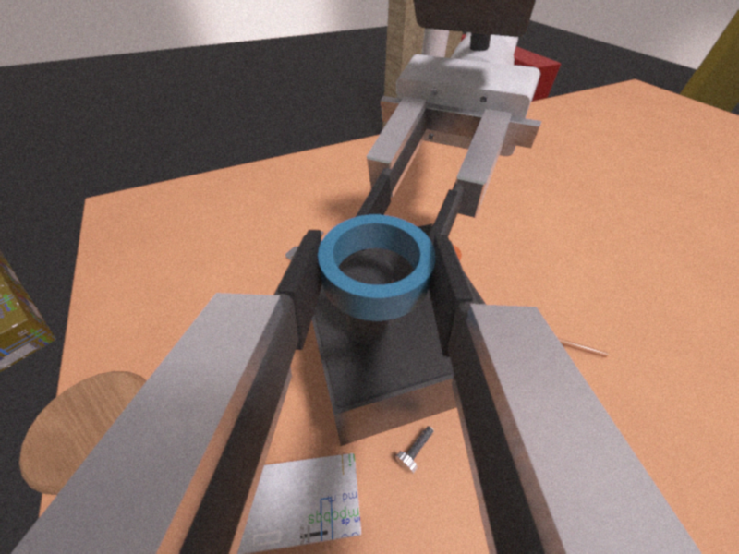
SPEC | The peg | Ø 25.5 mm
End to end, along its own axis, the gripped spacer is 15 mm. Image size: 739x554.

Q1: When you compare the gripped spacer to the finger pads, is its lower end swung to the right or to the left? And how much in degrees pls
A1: 0°
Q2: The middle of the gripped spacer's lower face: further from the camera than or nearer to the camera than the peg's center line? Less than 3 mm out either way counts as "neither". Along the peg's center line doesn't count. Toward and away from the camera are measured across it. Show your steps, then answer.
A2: Lower end at (375, 276), peg at (368, 272)
Gap along the axis ≈ 18.1 mm
Pushed straight on, it lands at (374, 301)
Its miss has a component of 28.9 px nearer to the camera
Scale that way ≈ 1.6 px/mm
Offset = 28.9 / 1.6 = 18.1 mm
=> Nearer
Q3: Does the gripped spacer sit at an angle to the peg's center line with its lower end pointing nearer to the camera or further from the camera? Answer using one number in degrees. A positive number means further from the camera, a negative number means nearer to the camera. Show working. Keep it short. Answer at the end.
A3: If it were straight, the gripped spacer would be seen about 41° from end-on
It's seen about 41° from end-on
Its rear end leans 41 - 41 = 0°
=> 0
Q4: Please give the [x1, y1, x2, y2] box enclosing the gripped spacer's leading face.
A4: [322, 239, 429, 320]
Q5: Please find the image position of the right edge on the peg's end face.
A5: (393, 273)
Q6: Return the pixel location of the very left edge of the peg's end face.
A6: (343, 271)
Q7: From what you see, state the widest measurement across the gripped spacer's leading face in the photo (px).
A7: 107
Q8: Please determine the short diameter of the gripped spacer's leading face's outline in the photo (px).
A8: 81
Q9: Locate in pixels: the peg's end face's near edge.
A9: (367, 292)
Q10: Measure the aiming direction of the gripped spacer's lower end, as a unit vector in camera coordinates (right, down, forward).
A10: [-0.01, 0.65, 0.76]
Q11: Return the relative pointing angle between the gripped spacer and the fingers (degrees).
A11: 73
